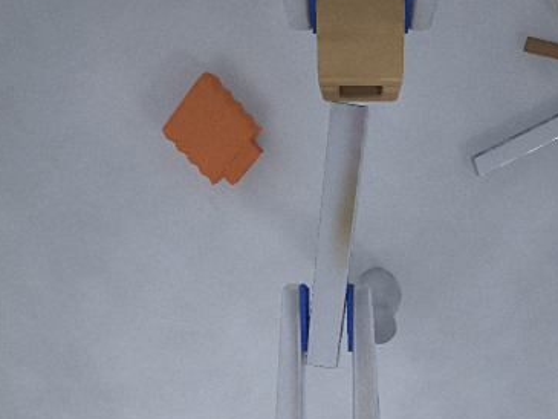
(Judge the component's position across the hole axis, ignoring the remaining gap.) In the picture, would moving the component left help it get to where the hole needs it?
No
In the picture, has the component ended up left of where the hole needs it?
Yes
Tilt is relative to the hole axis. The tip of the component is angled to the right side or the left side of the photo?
It is angled to the right side.
